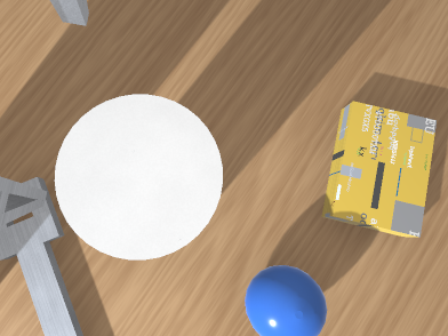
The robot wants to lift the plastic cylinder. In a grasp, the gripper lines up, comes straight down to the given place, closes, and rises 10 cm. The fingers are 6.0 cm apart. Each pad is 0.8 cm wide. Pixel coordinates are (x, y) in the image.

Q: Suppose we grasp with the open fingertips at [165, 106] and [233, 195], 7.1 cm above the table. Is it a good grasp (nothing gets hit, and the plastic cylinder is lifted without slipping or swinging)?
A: No
